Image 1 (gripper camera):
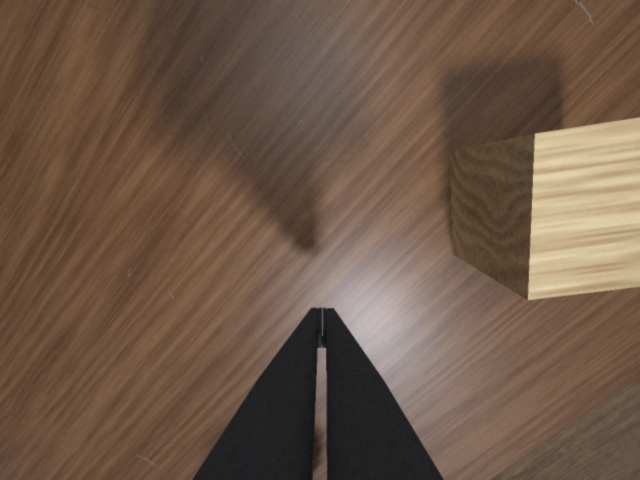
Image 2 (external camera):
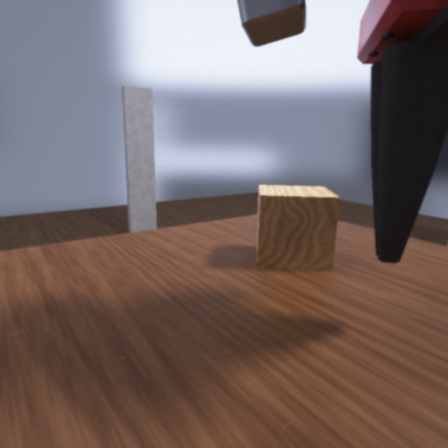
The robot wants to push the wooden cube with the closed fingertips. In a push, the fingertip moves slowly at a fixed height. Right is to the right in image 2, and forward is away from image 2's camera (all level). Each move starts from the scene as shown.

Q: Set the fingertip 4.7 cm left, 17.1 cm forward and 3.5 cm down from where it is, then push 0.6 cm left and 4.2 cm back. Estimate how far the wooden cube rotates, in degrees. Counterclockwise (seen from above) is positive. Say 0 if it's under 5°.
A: 35

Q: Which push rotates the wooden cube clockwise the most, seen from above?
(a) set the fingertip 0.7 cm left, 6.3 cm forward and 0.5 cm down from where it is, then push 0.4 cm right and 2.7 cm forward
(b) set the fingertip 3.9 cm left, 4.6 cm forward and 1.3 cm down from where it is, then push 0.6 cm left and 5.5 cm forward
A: (b)

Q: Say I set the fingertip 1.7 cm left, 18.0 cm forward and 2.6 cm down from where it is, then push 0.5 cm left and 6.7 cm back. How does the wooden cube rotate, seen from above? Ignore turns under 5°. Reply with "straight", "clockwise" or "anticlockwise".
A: clockwise
